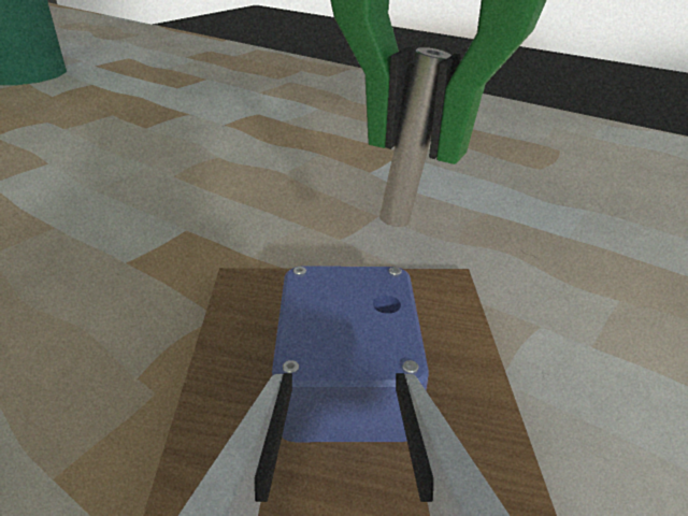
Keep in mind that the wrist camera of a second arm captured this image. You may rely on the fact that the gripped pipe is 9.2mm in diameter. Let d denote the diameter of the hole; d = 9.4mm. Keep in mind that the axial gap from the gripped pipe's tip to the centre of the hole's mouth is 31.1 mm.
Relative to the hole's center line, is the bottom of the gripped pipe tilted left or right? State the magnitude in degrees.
left, 8 degrees
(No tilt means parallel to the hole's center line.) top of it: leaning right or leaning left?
right
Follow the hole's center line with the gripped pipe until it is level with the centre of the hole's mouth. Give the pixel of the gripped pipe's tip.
(387, 298)
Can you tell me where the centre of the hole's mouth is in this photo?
(386, 304)
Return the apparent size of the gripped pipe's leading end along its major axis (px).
30 px
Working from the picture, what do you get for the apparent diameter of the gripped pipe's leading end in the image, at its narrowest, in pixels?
15 px
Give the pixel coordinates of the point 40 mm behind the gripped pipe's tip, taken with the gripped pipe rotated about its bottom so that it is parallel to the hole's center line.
(405, 85)
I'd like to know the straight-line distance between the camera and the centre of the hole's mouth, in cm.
17.5 cm
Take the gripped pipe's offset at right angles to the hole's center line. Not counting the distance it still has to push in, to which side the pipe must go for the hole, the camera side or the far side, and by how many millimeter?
To the camera side, 3.2 mm.
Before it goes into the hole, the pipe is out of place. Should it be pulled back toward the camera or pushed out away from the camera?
Pulled back
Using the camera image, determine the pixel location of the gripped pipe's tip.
(394, 218)
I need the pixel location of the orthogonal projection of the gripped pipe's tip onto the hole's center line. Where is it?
(393, 224)
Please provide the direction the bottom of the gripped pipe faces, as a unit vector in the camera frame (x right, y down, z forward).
[-0.15, 0.81, 0.57]
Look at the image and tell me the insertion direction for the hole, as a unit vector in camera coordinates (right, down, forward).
[-0.01, 0.82, 0.57]
